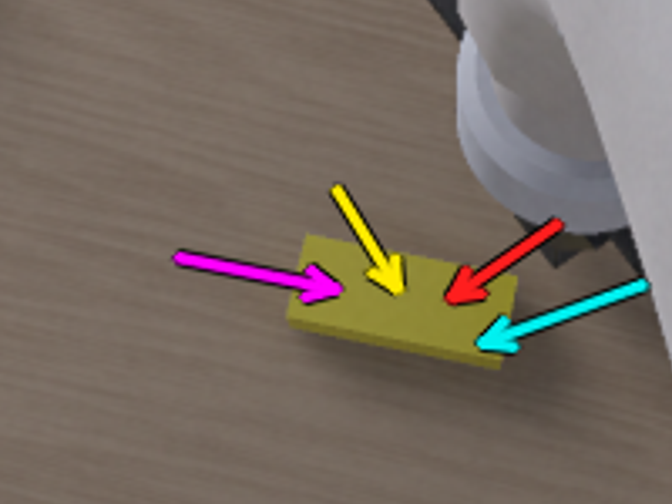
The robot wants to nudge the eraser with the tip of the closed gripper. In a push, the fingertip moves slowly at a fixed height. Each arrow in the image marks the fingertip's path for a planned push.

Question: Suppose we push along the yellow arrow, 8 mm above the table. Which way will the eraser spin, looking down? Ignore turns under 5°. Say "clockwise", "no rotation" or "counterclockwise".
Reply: counterclockwise
